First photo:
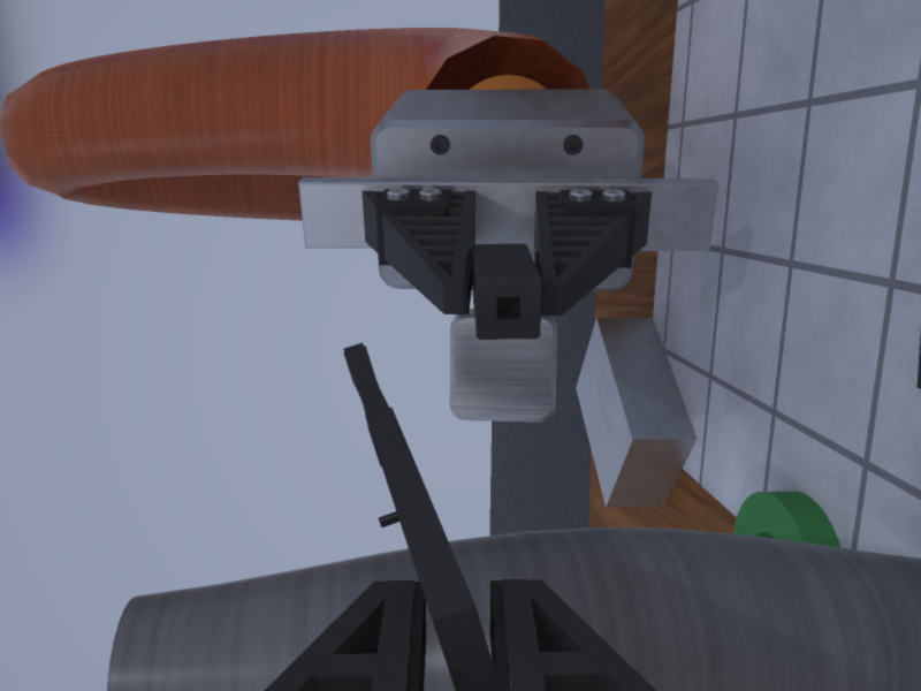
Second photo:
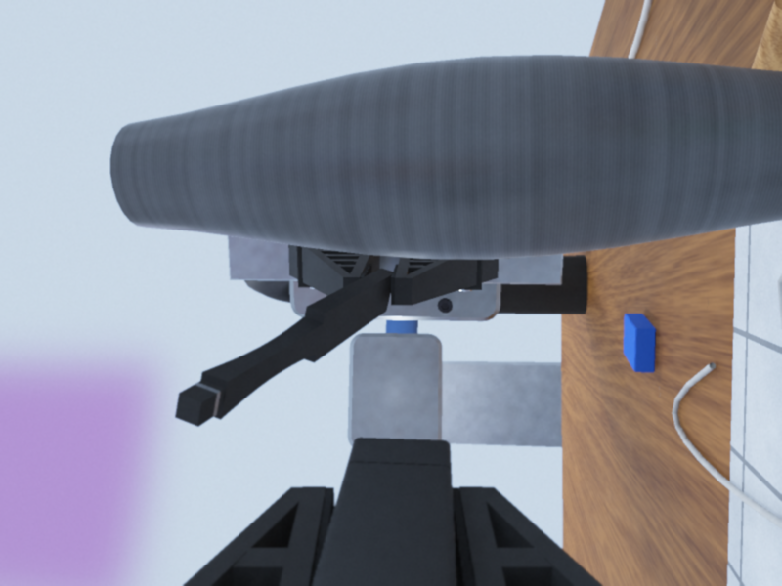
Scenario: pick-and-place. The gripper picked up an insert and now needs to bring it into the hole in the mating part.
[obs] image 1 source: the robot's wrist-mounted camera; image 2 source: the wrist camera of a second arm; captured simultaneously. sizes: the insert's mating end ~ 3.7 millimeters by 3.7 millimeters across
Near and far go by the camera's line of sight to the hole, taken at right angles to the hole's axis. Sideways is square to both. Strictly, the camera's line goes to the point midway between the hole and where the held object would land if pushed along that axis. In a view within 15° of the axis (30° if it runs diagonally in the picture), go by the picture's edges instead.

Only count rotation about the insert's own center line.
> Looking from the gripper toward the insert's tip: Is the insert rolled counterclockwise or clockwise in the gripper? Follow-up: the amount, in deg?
counterclockwise, 14°
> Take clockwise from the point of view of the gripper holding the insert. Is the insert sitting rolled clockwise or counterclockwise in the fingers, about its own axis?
counterclockwise
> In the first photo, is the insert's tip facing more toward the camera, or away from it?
away
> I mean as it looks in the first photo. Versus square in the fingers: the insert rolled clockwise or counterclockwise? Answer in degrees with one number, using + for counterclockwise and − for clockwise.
14
